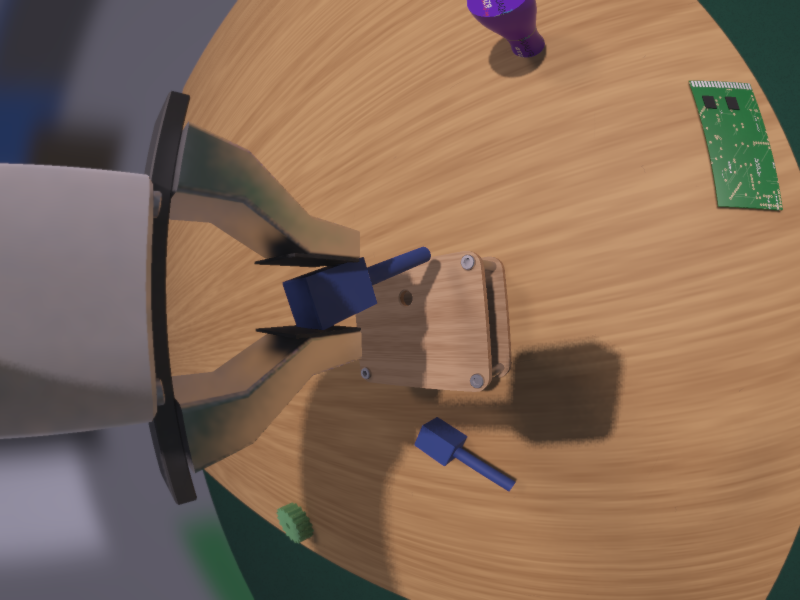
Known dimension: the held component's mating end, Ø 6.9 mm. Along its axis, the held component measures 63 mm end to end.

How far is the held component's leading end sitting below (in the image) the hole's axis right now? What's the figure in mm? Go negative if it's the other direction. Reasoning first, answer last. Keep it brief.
Leading end at [424, 254], hole at [405, 298]
Gap along the axis ≈ 14.3 mm
Pushed straight in, it lands at [441, 257]
Its miss has a component of 43.1 px toward the top of the picture
Scale that way ≈ 2.06 px/mm
Offset = 43.1 / 2.06 = 20.9 mm
Answer: -20.9
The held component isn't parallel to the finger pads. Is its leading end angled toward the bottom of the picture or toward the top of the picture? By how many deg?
19 degrees up
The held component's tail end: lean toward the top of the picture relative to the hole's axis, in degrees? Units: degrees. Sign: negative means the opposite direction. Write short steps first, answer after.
Leading end at [424, 254]
50 mm back along its center line: [332, 291]
If it were straight, that would be at [335, 241]
The difference has a component of 50.5 px toward the bottom of the picture
At about 3.11 px/mm, that's 50.5 / 3.11 = 16.2 mm
Its tail end leans asin(16.2 / 50) = 19° that way, so its leading end points toward the top of the picture
Answer: -19
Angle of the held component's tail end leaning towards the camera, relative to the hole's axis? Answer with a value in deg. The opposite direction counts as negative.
-4
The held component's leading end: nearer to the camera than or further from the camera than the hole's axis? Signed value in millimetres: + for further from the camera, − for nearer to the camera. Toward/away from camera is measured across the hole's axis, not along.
-19.8
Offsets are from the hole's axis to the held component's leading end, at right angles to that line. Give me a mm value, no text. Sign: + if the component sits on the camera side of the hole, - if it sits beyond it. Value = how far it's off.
19.8
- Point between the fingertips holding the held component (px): [335, 295]
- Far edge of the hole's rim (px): [399, 297]
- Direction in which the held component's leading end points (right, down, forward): [0.66, -0.33, 0.68]
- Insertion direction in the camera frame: [0.63, -0.01, 0.78]
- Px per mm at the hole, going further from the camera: 1.6
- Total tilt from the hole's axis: 19 degrees
